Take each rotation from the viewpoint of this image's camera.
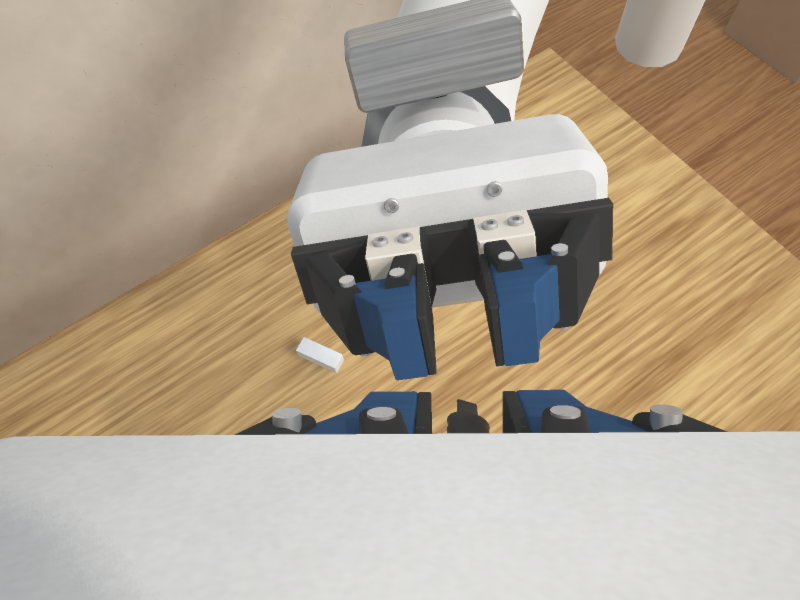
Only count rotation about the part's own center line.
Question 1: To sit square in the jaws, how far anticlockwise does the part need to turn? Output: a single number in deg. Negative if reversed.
17
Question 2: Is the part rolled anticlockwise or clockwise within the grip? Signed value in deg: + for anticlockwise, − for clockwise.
-17
